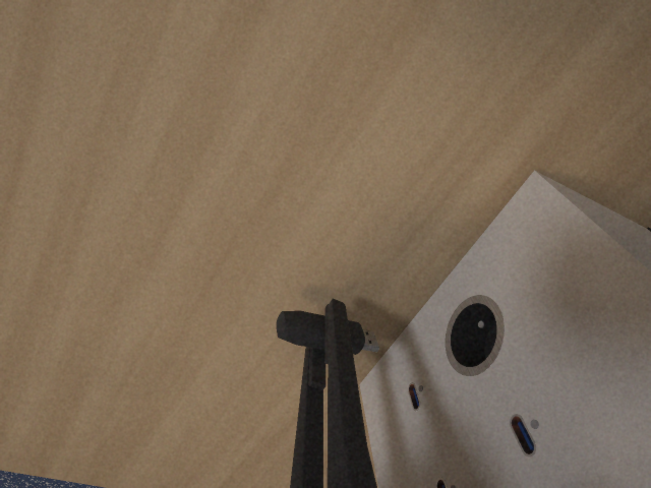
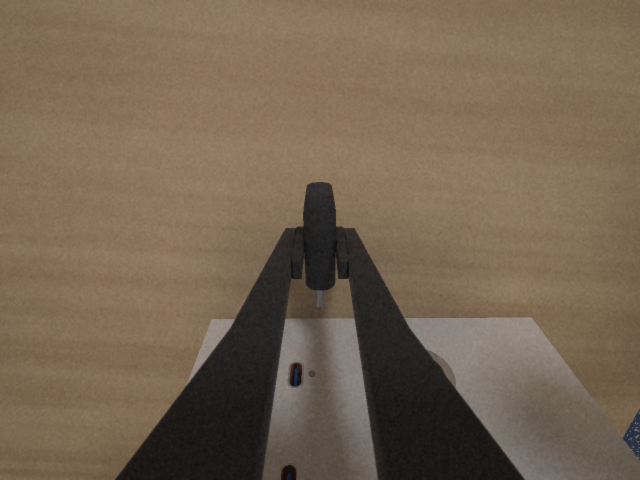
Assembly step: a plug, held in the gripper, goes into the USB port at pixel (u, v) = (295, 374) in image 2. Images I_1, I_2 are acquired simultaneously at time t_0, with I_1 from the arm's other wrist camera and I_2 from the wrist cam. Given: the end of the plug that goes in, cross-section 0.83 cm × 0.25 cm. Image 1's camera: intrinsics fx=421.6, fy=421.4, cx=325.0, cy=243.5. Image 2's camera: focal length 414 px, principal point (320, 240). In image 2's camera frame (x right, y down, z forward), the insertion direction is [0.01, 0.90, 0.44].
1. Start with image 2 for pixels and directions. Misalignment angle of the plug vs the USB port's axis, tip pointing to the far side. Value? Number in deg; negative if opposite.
6.8

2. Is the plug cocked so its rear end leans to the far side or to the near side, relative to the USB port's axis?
near side

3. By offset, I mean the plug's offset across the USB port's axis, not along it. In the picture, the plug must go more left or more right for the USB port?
More left

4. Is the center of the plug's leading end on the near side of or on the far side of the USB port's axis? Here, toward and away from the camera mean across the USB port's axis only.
far side

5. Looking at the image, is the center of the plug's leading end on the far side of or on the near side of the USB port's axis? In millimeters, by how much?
12 mm to the far side

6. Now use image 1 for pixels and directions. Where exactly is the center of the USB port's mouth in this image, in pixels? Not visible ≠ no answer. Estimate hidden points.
(414, 396)

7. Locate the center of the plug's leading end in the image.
(375, 341)

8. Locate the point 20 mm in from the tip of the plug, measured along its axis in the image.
(323, 332)

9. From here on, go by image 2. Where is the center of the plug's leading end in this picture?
(320, 298)

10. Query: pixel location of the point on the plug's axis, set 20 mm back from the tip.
(319, 240)

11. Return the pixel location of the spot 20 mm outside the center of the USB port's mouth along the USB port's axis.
(293, 315)

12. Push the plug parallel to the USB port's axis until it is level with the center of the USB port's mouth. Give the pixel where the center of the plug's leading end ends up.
(320, 343)

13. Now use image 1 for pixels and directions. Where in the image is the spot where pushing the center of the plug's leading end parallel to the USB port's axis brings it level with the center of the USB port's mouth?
(415, 353)
